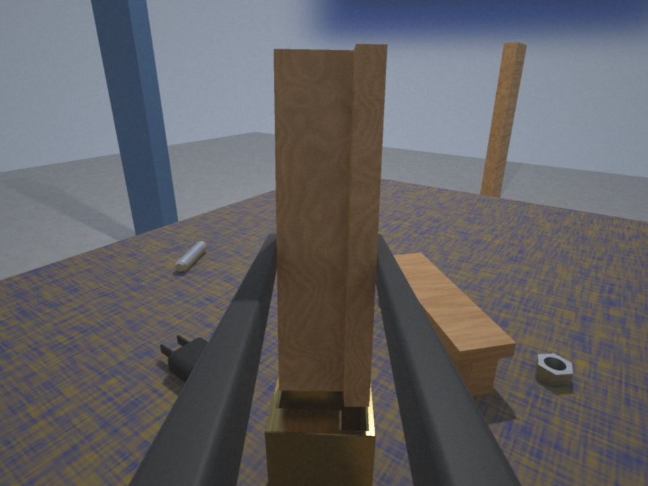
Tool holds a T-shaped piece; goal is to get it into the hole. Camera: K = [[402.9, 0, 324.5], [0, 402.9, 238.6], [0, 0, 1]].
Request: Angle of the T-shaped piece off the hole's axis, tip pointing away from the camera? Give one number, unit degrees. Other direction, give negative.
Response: -8
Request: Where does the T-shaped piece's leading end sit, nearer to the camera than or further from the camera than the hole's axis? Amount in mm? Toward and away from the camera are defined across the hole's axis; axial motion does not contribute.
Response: 1.0 mm further
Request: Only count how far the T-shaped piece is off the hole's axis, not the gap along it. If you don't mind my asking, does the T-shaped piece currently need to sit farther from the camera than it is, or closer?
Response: closer
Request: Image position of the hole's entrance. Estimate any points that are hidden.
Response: (322, 393)
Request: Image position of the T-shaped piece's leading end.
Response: (322, 378)
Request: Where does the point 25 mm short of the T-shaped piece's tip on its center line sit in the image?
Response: (323, 325)
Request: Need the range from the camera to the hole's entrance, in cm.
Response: 18.6 cm
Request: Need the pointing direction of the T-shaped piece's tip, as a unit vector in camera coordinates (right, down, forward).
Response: [-0.02, 0.97, 0.25]
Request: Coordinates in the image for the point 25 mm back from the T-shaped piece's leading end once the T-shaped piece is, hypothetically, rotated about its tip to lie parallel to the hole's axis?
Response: (323, 330)
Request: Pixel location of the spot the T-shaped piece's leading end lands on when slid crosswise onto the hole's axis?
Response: (322, 380)
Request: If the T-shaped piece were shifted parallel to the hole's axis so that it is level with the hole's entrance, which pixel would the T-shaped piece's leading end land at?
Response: (322, 391)
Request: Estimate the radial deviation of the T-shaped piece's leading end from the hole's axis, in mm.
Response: 1.0
